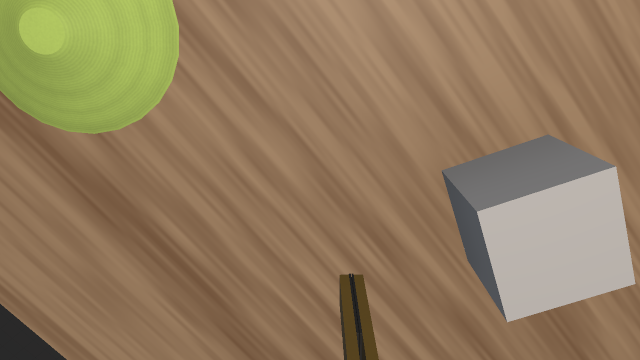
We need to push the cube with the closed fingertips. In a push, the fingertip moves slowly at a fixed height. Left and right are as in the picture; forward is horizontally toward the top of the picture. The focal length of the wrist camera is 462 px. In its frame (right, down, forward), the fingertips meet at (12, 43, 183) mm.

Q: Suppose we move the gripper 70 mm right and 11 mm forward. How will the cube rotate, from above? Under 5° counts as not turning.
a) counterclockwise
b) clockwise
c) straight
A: a

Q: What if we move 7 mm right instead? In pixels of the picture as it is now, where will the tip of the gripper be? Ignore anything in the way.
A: (369, 288)

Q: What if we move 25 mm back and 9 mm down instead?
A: (348, 327)

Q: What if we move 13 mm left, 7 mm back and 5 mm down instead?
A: (318, 297)

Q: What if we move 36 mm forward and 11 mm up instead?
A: (355, 215)
